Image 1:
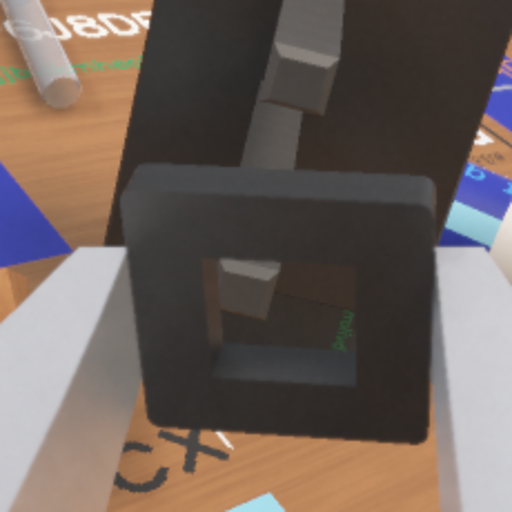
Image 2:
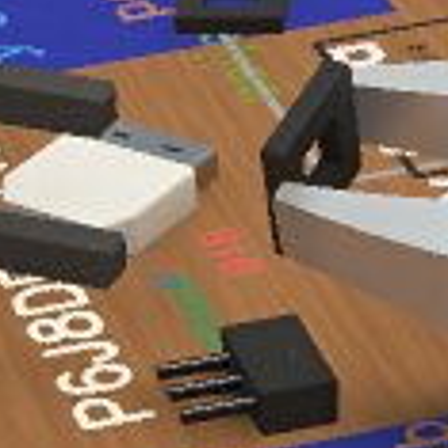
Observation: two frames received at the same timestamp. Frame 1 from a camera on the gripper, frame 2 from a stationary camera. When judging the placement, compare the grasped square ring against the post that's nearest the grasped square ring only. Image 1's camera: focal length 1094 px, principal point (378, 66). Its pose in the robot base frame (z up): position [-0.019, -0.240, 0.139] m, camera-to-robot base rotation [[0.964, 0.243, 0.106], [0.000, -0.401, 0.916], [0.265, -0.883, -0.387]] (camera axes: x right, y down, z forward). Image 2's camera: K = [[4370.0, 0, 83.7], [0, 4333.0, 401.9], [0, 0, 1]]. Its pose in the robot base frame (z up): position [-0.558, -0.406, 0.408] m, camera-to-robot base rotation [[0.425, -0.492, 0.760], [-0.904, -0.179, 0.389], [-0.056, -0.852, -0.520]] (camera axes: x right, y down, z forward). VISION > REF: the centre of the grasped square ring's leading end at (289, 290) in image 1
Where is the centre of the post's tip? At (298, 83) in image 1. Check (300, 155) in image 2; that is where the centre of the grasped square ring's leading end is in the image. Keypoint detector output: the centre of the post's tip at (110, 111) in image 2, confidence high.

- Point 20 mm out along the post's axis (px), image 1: (283, 178)
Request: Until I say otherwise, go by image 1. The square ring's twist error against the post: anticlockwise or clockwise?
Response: The twist error is anticlockwise.
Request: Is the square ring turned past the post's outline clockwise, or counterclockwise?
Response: counterclockwise
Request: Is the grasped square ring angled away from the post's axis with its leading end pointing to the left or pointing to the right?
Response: Right
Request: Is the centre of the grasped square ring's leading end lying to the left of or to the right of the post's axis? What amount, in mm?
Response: 1.9 mm right
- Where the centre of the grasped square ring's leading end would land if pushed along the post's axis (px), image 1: (311, 118)
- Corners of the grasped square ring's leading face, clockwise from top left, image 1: (134, 160), (436, 174), (430, 409), (161, 392)
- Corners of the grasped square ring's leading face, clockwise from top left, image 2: (326, 54), (339, 161), (273, 256), (258, 150)
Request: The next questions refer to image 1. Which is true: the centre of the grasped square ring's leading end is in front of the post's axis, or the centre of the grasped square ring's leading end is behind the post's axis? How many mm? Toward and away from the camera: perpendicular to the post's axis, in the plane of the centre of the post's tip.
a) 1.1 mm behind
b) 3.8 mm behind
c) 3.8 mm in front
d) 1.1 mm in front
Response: b
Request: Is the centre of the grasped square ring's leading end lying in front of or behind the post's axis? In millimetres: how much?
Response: 3.8 mm behind
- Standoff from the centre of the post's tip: 31.0 mm
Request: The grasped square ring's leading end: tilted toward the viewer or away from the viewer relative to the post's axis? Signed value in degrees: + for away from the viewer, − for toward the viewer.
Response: -3
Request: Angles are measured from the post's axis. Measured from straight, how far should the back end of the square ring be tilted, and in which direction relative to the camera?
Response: 3°, toward the camera
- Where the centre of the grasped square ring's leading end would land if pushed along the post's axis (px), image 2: (117, 125)
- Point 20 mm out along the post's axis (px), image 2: (227, 130)
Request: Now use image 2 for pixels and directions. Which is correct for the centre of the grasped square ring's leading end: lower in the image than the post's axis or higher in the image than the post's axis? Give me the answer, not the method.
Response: Lower
